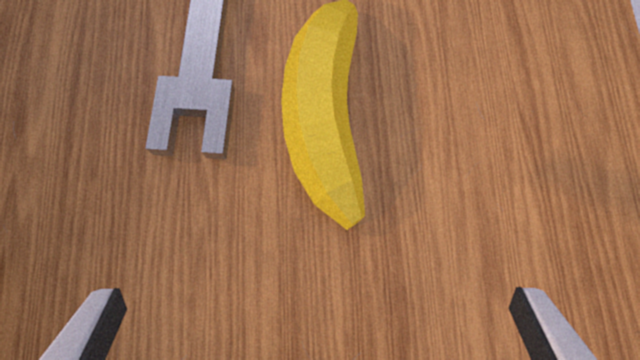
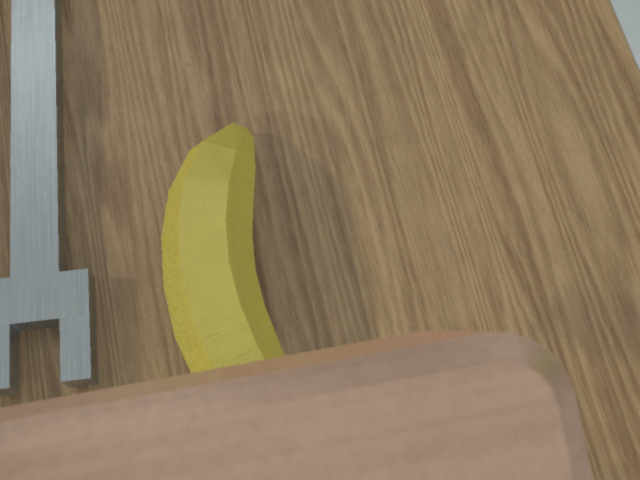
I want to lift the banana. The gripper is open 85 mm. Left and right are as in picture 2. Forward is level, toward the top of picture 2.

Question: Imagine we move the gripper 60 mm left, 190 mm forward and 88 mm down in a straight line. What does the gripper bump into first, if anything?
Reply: The table
